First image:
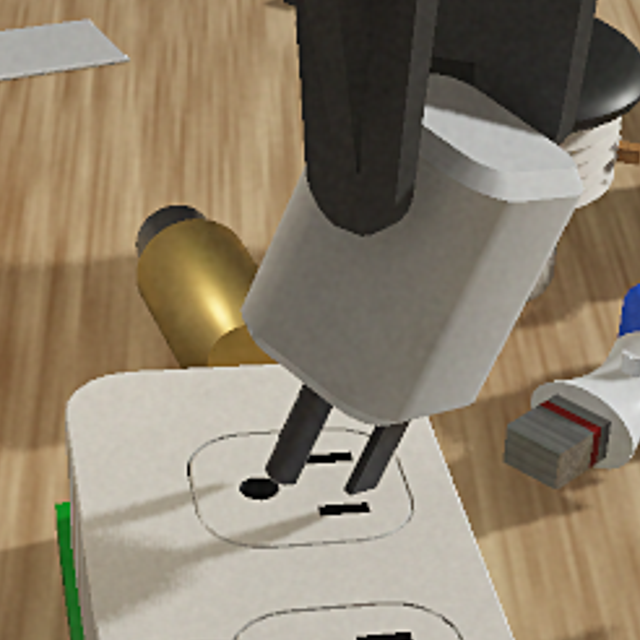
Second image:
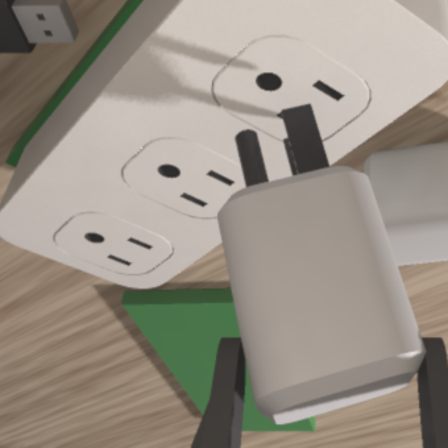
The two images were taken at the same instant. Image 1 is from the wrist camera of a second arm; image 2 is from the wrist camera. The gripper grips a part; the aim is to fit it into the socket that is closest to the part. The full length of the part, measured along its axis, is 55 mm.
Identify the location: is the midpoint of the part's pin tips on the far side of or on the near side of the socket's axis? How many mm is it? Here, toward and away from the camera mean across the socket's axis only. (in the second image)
far side, 4.1 mm
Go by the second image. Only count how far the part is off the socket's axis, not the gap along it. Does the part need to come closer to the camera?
Yes.
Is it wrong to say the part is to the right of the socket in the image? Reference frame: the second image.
Yes
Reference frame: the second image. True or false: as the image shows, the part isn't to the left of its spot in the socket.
False
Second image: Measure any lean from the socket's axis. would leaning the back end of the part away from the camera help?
no
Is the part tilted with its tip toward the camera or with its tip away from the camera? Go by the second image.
It's tilted 11° with its tip toward the camera.
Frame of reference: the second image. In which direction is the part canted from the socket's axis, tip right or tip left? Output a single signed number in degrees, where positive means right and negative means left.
-19
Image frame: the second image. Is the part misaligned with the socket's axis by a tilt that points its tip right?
no
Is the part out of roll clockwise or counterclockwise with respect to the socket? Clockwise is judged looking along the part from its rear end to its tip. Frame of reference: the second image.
counterclockwise
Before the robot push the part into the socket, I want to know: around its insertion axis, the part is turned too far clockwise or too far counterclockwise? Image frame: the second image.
Too far counterclockwise
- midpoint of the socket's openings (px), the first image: (300, 485)
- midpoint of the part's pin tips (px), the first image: (304, 470)
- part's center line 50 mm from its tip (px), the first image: (456, 155)
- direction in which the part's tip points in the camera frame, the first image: [-0.44, 0.77, 0.45]
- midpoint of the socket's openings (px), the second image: (291, 94)
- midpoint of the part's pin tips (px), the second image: (272, 127)
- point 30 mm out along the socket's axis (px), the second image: (278, 212)
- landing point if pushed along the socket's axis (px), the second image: (275, 106)
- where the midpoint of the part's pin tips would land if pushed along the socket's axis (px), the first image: (303, 506)
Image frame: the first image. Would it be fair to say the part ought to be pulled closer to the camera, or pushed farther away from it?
pushed
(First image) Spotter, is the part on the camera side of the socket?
Yes
